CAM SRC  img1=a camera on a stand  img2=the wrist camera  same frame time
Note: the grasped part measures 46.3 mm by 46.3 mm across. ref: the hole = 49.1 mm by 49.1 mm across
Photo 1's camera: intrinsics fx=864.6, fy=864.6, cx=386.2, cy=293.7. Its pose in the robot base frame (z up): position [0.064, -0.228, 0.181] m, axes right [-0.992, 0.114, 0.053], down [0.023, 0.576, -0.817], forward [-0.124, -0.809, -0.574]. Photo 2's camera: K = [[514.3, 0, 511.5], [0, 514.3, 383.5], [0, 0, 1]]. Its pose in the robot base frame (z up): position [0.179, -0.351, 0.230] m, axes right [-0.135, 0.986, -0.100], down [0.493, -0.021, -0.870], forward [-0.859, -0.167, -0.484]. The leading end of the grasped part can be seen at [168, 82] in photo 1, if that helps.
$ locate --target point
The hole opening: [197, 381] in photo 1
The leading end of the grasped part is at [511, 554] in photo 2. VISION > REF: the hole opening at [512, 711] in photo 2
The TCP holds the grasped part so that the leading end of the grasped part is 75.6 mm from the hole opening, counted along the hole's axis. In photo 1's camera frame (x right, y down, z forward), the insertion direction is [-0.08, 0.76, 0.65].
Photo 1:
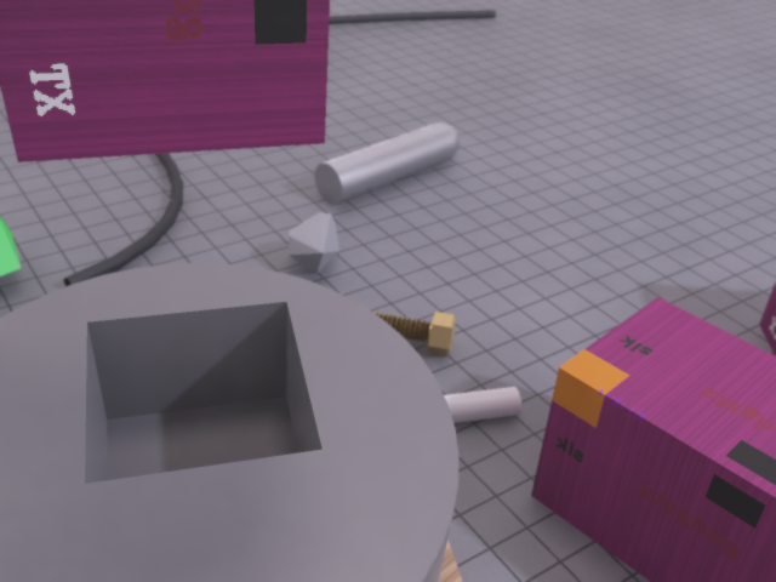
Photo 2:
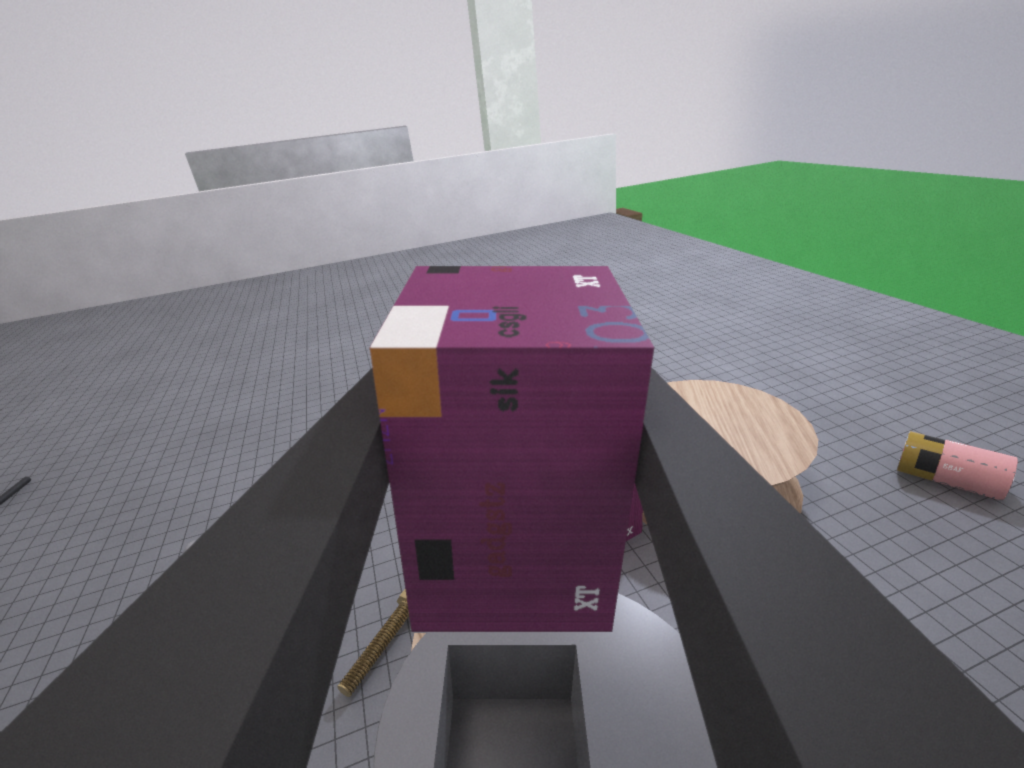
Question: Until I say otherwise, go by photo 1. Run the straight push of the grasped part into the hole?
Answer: Yes. It's lined up and straight, so guide it straight in.

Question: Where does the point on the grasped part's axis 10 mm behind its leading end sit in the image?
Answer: [163, 27]

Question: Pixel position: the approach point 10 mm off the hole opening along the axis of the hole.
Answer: [194, 351]

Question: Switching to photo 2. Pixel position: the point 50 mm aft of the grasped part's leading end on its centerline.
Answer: [511, 394]

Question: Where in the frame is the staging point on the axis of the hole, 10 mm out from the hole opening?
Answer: [512, 694]

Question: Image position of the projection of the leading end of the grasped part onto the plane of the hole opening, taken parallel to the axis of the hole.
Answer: [512, 711]

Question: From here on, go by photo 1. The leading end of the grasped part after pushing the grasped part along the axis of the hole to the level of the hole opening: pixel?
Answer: [197, 382]

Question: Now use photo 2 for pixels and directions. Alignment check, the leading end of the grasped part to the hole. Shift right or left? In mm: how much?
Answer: 0.0 mm
